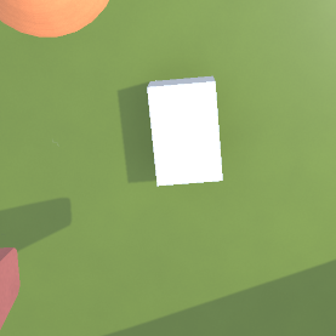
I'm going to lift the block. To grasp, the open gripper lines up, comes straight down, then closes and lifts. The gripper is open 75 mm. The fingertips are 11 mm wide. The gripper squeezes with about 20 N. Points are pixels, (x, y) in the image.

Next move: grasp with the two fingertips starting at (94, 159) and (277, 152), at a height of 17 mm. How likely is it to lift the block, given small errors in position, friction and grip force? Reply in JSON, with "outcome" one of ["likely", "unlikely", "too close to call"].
{"outcome": "too close to call"}
